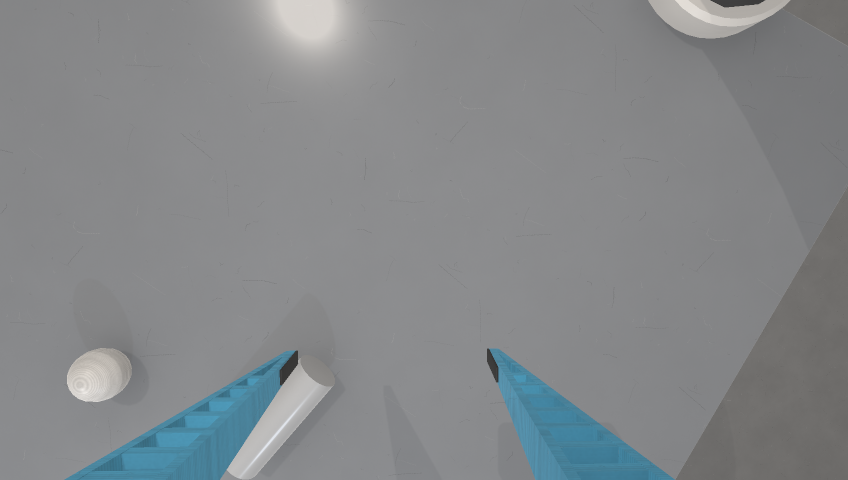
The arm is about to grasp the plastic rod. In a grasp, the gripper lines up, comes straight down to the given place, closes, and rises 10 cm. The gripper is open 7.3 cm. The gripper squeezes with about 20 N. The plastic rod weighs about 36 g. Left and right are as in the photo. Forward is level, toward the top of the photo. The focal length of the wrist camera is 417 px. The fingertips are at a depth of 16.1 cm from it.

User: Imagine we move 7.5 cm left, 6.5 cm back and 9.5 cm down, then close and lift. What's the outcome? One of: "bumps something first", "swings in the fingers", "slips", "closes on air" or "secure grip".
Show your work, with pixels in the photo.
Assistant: Open fingertips: [223, 404] and [340, 403]
Their height above the table: 0.7 cm
Way in: clear.
The fingers overlap it by 1.9 cm from their tips.
Width at the pads: 3.7 cm
Once gripped, the pads press on it about 20° from head-on.
Weight: about 36 g
Center of mass: [279, 415], 0.7 cm horizontally from the middle of where it's gripped
The pads can hold that.
Answer: secure grip

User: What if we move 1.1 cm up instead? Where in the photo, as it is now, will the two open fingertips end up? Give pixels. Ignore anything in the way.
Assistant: [289, 368] and [492, 366]

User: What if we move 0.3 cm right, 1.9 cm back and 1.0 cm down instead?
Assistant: [312, 394] and [489, 392]

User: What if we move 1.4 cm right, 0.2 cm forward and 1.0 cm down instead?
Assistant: [340, 343] and [517, 341]

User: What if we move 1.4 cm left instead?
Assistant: [261, 358] and [450, 356]
